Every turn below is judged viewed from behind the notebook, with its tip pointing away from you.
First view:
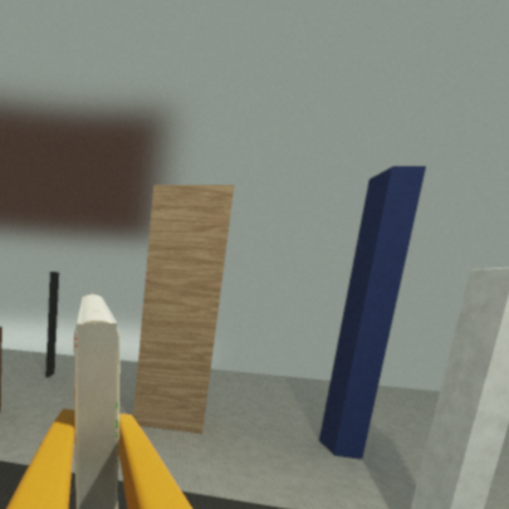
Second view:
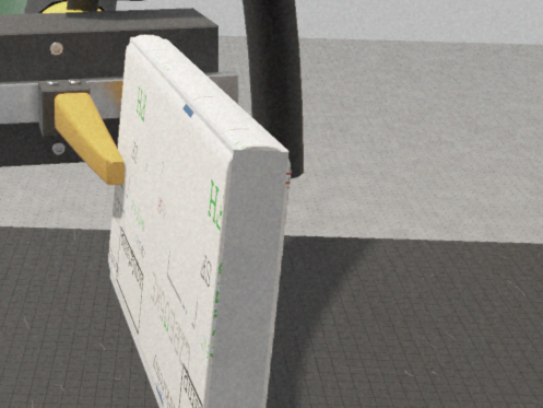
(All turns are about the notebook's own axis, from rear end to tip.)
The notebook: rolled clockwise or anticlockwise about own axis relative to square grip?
Anticlockwise

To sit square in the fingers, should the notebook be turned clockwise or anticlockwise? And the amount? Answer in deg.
5° clockwise
